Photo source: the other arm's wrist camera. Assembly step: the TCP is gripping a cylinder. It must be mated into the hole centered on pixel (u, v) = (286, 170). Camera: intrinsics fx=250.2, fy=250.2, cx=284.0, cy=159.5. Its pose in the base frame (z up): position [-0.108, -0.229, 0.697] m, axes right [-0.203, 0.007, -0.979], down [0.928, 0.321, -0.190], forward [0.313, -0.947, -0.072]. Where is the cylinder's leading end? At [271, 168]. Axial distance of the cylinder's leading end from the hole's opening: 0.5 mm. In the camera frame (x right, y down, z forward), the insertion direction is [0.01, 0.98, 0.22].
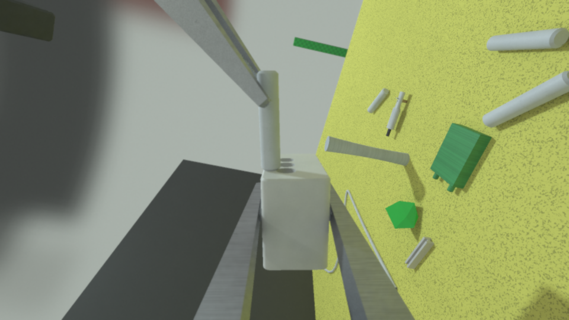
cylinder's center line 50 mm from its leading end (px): [268, 90]
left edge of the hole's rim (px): [276, 170]
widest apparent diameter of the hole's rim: 20 px
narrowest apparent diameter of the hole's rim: 5 px
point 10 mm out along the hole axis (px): [286, 155]
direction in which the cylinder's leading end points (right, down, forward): [0.02, 0.96, 0.28]
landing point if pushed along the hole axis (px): [271, 169]
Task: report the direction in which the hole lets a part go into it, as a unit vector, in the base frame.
[0.97, 0.10, -0.21]
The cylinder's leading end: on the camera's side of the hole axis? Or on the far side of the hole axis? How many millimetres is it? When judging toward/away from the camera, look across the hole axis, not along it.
Can't tell exactly from this view: probably between 2 mm to the camera's side and 9 mm to the far side. I'd look again from closer, or from another side.
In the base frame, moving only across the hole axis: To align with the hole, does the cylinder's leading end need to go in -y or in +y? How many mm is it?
Can't tell exactly from this view: somewhere between 1 mm -y and 10 mm +y. I'd look again from closer, or from another side.
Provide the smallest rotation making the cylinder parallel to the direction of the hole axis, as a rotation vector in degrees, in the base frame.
[1, -1, 4]
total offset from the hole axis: 10 mm
